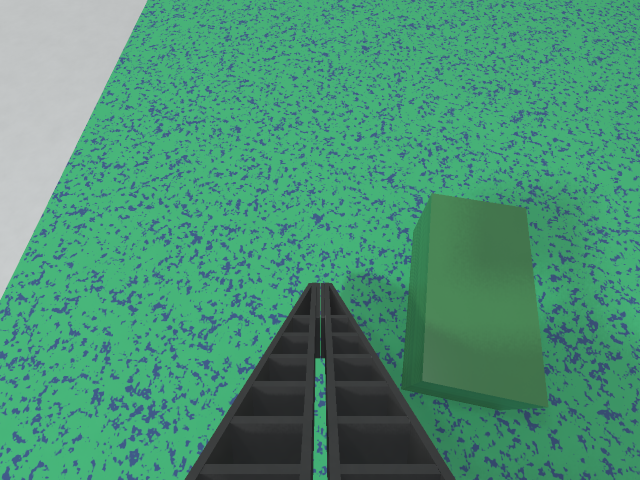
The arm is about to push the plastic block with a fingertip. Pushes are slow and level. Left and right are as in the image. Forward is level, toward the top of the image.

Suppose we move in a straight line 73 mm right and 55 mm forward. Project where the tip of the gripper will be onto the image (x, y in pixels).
[465, 195]

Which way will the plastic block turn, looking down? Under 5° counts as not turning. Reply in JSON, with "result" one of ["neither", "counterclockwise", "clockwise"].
{"result": "clockwise"}
